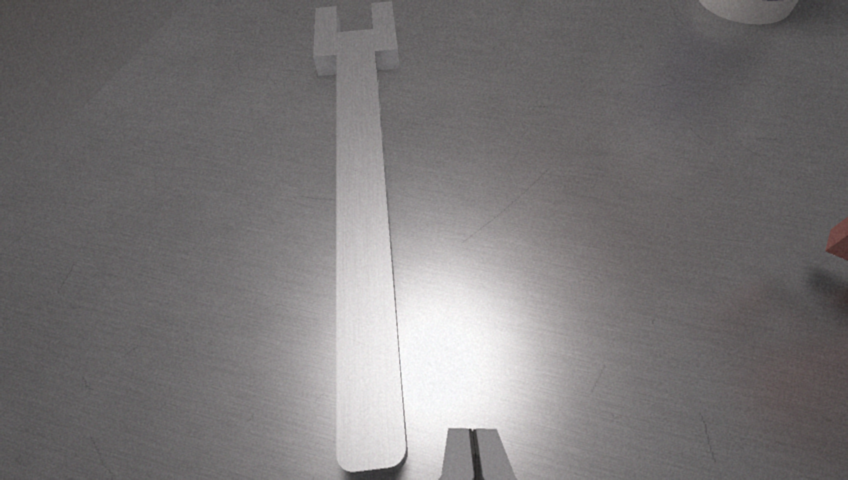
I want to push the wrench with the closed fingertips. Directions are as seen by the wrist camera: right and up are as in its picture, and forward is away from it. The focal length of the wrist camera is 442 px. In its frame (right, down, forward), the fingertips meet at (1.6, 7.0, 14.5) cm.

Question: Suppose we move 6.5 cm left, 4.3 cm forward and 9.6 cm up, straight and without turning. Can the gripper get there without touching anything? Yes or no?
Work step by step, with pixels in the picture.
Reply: Path of the gripper's tip: (471, 452) to (308, 177)
Height above the table: 0.9 cm to 2.7 cm
After 2.7 cm, a finger hits the wrench at (402, 411).
Answer: No
